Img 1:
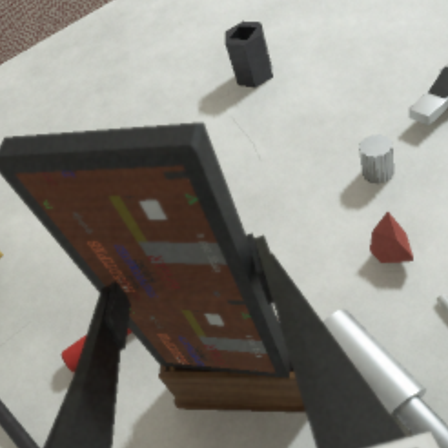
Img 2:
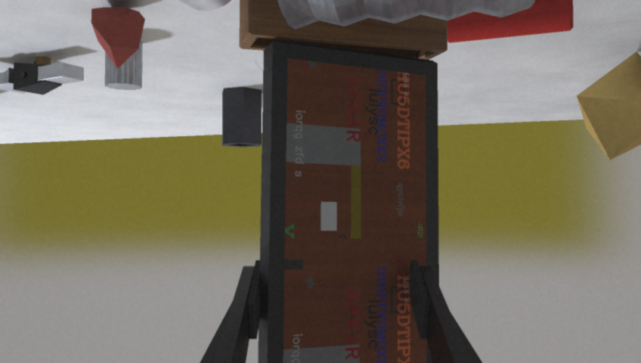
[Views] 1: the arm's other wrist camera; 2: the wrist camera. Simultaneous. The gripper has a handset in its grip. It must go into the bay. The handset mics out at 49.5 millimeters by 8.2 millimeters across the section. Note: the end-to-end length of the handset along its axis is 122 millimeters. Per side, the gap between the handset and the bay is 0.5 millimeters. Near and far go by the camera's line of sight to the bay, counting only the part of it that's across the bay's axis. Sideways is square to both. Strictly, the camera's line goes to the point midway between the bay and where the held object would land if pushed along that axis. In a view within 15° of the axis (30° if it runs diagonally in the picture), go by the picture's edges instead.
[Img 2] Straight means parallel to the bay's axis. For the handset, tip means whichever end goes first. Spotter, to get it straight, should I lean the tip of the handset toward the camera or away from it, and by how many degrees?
Toward the camera, 3°
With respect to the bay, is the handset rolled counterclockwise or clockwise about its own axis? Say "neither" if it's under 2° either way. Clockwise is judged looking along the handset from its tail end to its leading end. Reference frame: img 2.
clockwise
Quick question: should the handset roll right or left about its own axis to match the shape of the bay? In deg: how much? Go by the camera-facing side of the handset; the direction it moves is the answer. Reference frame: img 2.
left, 5°
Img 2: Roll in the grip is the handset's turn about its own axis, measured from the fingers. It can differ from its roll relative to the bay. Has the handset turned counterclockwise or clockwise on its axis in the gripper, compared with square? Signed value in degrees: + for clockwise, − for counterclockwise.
22
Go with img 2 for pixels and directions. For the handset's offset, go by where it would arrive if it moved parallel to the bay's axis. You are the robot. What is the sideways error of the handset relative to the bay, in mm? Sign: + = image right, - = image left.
+2.5 mm
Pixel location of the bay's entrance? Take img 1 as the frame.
(230, 358)
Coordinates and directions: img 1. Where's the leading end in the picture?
(224, 361)
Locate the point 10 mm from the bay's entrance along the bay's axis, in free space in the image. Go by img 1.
(224, 347)
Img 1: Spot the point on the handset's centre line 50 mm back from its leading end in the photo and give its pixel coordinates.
(186, 299)
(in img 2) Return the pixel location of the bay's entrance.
(344, 49)
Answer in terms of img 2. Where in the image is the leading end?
(353, 53)
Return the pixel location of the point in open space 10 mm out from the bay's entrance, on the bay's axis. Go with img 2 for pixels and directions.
(344, 85)
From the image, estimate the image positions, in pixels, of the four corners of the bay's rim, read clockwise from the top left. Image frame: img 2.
(258, 38), (433, 52), (418, 59), (252, 47)
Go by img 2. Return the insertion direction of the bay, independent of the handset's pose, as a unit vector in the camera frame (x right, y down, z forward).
[0.00, -1.00, 0.04]
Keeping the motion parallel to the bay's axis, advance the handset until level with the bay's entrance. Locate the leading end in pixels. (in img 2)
(353, 48)
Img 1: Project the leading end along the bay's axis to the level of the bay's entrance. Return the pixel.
(225, 363)
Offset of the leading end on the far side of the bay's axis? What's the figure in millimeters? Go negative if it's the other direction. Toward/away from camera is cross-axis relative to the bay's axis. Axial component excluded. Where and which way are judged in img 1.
-0.4
